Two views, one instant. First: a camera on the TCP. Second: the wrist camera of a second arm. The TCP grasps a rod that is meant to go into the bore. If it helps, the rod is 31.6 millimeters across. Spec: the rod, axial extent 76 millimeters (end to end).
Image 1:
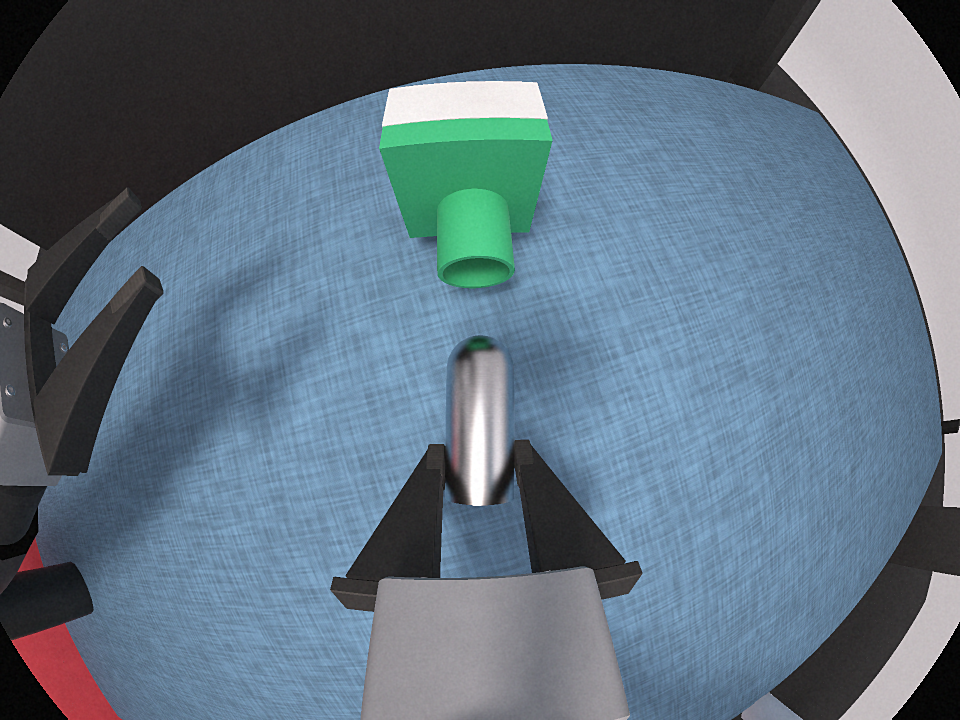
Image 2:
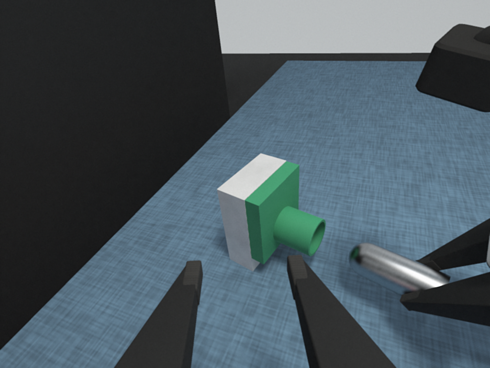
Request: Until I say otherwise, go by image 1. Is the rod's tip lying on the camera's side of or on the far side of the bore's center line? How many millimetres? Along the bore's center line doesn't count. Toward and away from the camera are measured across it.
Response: Far side, 1.2 mm

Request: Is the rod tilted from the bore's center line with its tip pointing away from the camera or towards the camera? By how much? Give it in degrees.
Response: Away, 1°

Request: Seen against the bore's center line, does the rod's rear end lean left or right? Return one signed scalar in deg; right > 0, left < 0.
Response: -3

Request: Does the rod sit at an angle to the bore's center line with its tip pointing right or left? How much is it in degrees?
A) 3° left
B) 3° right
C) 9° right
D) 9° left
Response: B

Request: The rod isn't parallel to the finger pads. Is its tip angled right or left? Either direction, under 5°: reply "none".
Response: none
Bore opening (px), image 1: [476, 273]
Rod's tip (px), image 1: [480, 336]
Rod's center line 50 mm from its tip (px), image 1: [479, 443]
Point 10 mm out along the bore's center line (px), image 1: [477, 291]
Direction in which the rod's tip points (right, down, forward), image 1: [0.01, -0.98, 0.20]
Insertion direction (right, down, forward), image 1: [-0.05, -0.98, 0.18]
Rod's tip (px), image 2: [350, 252]
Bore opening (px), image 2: [317, 237]
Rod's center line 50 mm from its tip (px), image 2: [408, 278]
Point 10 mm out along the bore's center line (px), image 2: [327, 241]
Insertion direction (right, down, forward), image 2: [-0.80, -0.29, 0.52]
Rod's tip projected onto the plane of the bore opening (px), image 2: [317, 238]
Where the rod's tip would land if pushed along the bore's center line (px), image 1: [477, 274]
